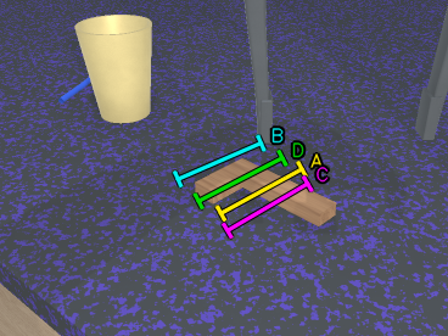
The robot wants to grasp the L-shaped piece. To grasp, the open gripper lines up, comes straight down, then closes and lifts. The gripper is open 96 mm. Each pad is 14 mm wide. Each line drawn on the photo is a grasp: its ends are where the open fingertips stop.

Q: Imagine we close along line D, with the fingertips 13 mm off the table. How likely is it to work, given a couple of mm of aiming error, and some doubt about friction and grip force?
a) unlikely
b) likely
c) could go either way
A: a
